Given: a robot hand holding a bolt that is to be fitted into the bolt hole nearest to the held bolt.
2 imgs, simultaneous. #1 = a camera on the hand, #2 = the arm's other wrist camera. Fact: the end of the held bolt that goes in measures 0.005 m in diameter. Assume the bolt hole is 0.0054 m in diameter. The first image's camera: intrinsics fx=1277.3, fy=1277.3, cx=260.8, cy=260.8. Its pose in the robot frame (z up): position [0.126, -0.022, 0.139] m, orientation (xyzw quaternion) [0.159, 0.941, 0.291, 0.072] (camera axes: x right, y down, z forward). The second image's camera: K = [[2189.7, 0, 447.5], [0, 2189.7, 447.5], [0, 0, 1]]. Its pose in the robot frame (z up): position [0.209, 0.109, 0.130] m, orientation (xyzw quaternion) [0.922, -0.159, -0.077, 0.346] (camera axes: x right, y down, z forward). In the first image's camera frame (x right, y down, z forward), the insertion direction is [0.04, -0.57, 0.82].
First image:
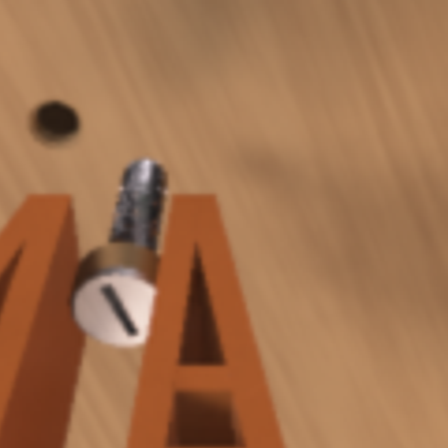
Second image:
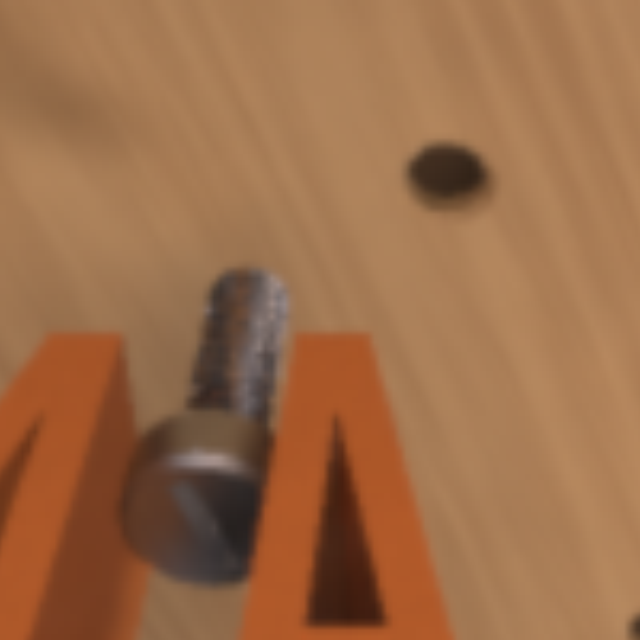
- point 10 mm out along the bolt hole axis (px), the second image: (439, 276)
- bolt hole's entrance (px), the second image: (445, 184)
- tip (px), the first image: (145, 176)
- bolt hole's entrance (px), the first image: (56, 125)
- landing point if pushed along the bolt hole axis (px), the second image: (267, 188)
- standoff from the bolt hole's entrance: 11.8 mm
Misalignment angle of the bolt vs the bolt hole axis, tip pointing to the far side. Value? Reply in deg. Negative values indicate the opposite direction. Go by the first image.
-3
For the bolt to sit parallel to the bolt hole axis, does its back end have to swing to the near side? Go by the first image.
yes
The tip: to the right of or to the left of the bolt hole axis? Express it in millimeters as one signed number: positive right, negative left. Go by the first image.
10.9
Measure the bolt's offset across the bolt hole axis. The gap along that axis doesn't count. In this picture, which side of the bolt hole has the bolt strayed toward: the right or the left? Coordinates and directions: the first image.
It has strayed toward the right.
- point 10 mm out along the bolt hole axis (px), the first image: (40, 170)
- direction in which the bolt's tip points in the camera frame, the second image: [0.04, -0.62, 0.79]
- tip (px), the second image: (249, 298)
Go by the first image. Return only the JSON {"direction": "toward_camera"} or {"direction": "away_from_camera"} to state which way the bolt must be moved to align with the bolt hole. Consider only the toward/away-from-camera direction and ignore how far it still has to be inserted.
{"direction": "away_from_camera"}
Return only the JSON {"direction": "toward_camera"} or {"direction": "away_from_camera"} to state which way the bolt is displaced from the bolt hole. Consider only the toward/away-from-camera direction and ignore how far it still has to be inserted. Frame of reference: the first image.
{"direction": "toward_camera"}
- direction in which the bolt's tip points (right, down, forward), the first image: [0.04, -0.62, 0.79]
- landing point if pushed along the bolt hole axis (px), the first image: (158, 123)
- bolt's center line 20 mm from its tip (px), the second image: (209, 506)
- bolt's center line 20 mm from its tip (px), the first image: (122, 298)
